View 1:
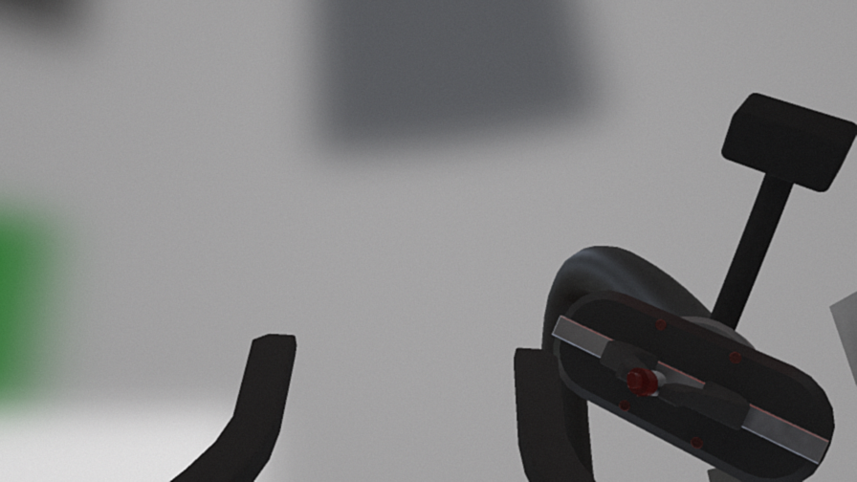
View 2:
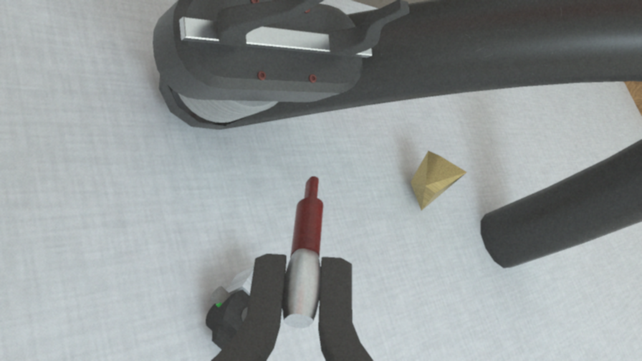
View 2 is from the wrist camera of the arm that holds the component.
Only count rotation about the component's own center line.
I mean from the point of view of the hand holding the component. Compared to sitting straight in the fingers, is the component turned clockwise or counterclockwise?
Clockwise
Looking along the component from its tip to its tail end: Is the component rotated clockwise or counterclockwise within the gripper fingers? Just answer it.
Counterclockwise
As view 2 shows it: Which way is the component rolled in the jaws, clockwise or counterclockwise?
Clockwise
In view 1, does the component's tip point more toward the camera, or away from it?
Toward
